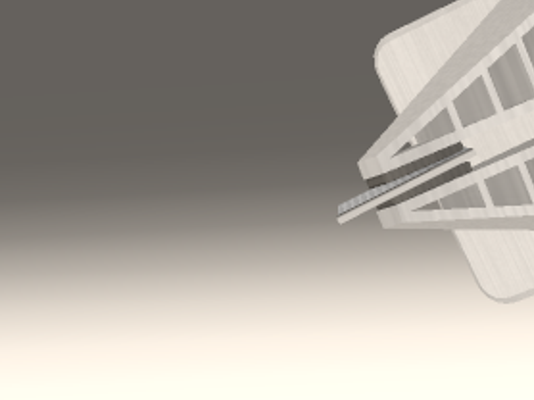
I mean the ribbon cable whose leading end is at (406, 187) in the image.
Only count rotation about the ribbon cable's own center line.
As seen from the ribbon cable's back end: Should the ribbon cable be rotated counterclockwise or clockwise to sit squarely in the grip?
Counterclockwise
